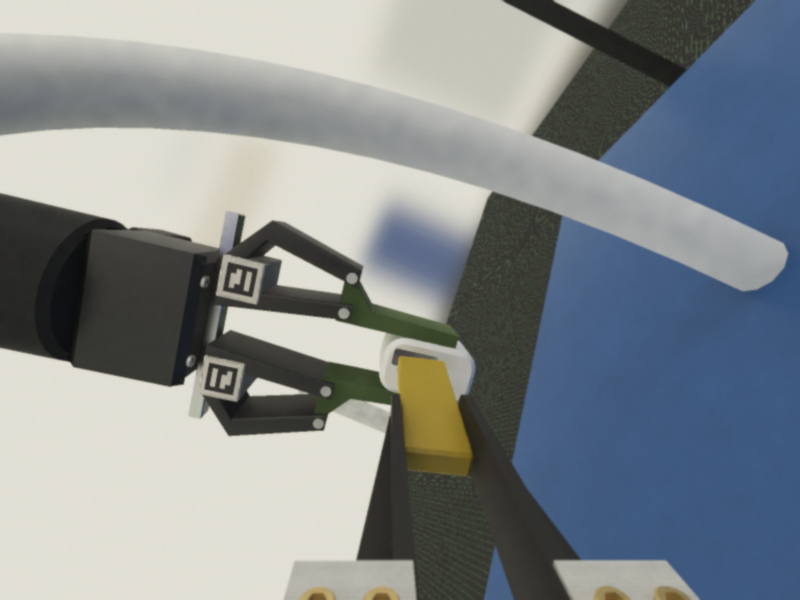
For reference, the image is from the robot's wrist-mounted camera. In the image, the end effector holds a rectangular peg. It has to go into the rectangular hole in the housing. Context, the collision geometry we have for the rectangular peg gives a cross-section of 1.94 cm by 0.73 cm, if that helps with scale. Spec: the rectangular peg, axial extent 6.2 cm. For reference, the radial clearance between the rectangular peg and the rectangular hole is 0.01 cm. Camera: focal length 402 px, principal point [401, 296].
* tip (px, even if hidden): [420, 365]
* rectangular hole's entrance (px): [415, 361]
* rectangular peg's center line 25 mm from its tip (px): [425, 395]
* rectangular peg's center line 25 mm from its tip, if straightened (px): [428, 388]
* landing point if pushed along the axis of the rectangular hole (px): [419, 361]

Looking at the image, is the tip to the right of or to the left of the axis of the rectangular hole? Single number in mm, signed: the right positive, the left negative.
1.8

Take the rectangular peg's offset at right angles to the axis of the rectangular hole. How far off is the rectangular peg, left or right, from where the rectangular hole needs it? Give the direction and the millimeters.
1.8 mm right

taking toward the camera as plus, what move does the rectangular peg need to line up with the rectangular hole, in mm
+1.0 mm

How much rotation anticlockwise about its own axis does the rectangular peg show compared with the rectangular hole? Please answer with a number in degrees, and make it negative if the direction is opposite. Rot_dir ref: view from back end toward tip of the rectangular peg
6.3

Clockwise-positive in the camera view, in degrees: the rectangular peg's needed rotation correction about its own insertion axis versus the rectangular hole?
6.3°

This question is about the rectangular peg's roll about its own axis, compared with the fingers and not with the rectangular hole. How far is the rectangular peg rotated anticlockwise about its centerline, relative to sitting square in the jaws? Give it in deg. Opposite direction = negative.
-5.8

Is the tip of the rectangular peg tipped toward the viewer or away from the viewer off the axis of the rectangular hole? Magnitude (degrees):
toward, 5.7 degrees

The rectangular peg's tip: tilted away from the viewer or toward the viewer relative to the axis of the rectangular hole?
toward
